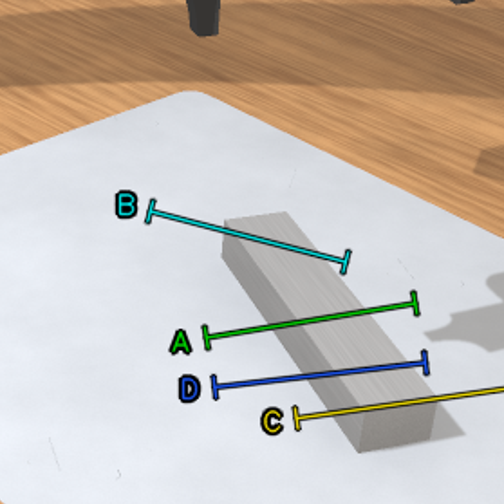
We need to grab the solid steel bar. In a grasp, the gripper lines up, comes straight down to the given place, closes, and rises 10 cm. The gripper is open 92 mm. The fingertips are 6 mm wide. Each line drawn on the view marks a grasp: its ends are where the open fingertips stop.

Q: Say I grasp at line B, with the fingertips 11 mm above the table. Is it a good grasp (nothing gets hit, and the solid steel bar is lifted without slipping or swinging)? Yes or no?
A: No
